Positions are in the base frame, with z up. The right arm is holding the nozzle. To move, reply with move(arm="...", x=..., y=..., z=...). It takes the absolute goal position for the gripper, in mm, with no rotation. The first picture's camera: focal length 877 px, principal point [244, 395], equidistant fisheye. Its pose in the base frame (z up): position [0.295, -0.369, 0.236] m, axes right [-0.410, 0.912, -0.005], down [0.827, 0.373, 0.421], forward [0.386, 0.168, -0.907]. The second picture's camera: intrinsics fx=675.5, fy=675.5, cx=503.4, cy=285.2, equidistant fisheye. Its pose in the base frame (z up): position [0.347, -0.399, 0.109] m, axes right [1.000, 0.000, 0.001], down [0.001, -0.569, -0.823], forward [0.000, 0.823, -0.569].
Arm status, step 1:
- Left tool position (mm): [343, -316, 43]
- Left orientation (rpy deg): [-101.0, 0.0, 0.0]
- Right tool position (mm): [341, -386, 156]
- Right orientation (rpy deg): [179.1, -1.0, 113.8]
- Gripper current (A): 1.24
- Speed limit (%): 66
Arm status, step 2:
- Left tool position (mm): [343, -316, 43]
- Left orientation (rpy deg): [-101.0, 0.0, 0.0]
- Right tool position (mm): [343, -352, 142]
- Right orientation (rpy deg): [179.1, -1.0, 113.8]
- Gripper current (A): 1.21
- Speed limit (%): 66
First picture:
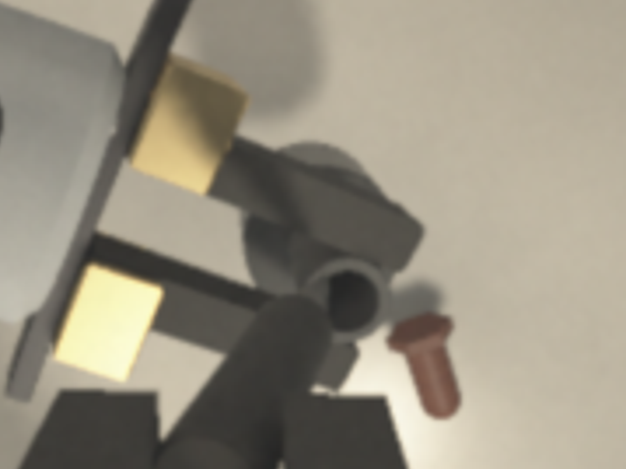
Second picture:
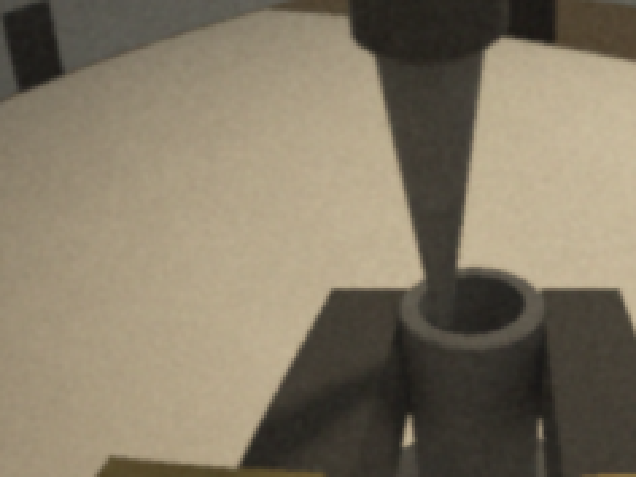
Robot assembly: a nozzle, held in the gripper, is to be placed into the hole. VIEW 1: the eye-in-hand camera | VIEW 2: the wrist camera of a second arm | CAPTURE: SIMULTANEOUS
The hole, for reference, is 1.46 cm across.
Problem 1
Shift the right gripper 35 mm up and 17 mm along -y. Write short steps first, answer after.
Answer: Now at [343, -352, 142]
Move by [0, -17, 35]
x: 343 + 0 = 343
y: -352 - 17 = -369
z: 142 + 35 = 177
=> move(arm="right", x=343, y=-369, z=177)
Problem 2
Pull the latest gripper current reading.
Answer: 1.21 A
